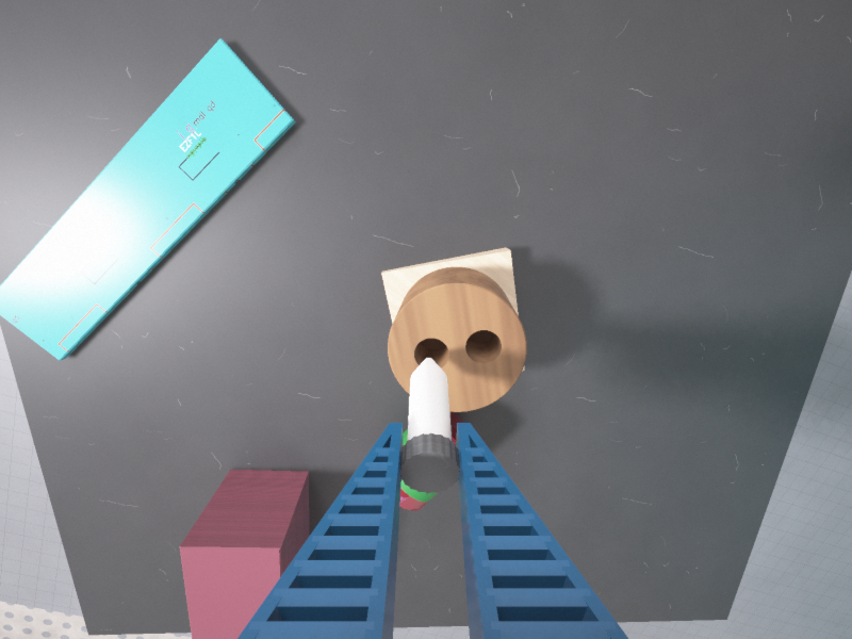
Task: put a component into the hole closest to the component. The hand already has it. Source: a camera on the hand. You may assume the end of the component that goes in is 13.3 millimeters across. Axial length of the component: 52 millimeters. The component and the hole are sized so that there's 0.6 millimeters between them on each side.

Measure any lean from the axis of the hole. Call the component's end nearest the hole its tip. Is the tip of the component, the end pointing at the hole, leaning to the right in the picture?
No

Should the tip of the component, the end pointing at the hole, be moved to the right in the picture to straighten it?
Yes

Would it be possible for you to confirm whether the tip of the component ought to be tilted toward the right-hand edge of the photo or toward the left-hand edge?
It ought to be tilted toward the right-hand edge.

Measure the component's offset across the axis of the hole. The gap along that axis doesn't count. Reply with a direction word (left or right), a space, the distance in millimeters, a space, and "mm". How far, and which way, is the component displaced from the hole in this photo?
left 0.9 mm

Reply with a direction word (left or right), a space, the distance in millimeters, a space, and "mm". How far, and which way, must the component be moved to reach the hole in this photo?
right 0.9 mm

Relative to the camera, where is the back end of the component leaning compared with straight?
Away from the camera
